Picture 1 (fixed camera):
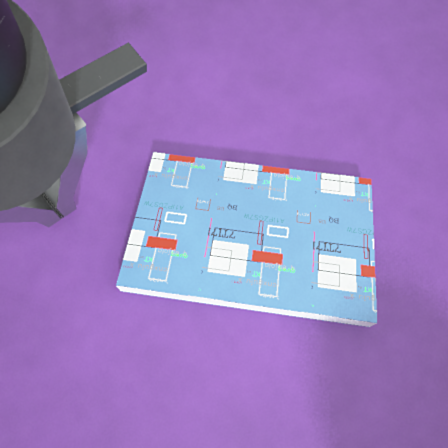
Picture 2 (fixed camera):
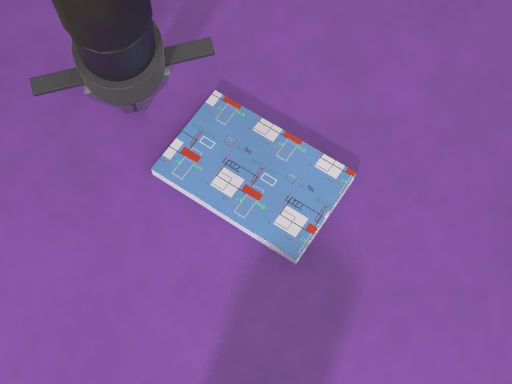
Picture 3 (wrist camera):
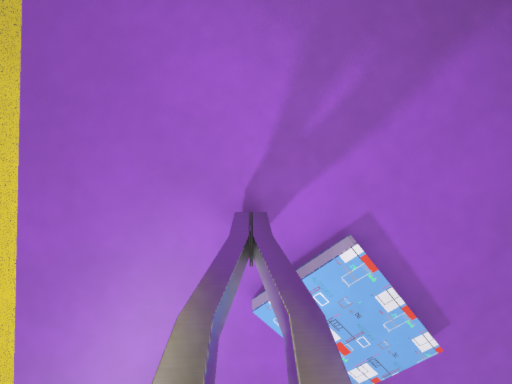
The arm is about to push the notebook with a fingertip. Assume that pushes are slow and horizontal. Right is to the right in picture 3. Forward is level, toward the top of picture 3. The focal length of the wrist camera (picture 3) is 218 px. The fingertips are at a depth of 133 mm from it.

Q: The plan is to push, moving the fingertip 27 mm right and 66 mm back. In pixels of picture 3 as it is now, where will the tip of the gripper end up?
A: (288, 304)

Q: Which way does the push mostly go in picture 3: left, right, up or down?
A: down

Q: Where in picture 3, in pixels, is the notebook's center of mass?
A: (350, 325)

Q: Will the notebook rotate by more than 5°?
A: Yes.

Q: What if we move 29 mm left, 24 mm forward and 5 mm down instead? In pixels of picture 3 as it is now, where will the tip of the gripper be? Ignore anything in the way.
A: (201, 182)

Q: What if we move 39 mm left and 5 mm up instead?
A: (184, 228)
